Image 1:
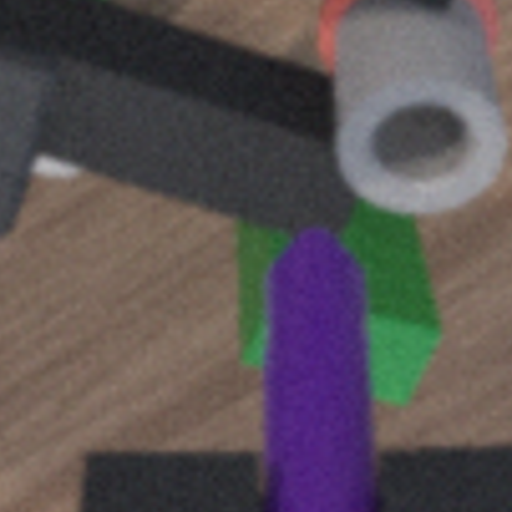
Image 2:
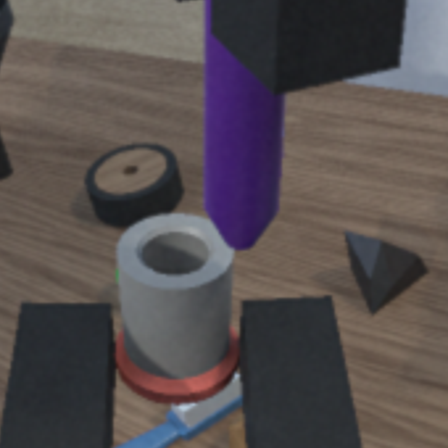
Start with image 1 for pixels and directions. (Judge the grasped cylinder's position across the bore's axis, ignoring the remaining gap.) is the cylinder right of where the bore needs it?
no
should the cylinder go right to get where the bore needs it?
yes
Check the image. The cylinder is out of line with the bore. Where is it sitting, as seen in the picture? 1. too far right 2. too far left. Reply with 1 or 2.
2
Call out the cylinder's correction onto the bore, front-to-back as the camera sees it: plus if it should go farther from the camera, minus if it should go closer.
-4 mm
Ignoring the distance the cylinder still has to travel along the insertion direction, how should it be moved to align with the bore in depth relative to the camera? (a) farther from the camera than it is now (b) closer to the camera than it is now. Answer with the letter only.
b
